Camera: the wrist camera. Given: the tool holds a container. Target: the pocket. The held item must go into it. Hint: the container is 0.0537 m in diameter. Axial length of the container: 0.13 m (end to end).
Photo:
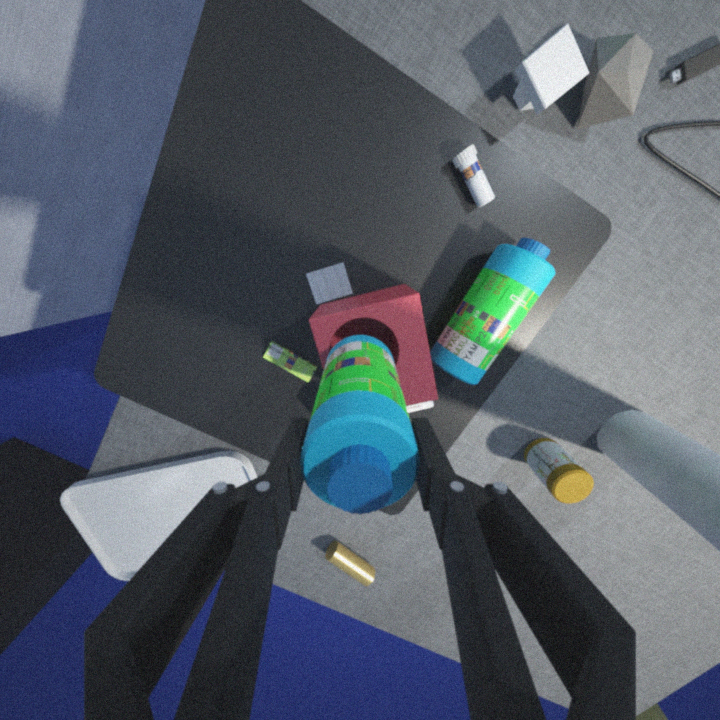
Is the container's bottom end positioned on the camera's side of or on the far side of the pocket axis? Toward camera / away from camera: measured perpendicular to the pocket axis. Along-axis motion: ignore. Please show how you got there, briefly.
Leading end at [360, 366], pocket at [364, 352]
Gap along the axis ≈ 3.0 mm
Pushed straight in, it lands at [360, 365]
Its miss has a component of 12.9 px away from the camera
Scale that way ≈ 1.19 px/mm
Offset = 12.9 / 1.19 = 10.8 mm
Final answer: Far side
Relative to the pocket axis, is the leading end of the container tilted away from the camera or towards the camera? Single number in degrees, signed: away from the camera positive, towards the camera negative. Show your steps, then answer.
If it were straight, the container would be seen about 20° from end-on
It's seen about 23° from end-on
Its rear end leans 23 - 20 = 3° away from the camera, so its leading end points towards the camera
Final answer: -3
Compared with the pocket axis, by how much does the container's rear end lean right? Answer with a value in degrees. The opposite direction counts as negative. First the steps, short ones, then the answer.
Leading end at [360, 366]
50 mm back along its center line: [360, 396]
If it were straight, that would be at [360, 393]
The difference has a component of 0.2 px left
At about 1.55 px/mm, that's 0.2 / 1.55 = 0.1 mm
Its rear end leans asin(0.1 / 50) = 0° that way
Final answer: 0
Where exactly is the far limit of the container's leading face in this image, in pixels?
[360, 394]
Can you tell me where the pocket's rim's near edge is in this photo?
[363, 317]
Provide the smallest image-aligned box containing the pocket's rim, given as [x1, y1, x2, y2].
[329, 317, 399, 384]
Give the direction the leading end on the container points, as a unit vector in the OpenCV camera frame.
[0.00, -0.36, 0.93]
